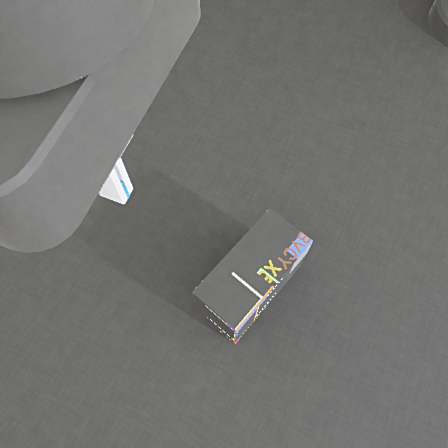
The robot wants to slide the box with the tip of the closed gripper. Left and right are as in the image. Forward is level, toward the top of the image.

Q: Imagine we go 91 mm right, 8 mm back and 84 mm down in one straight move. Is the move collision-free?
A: No
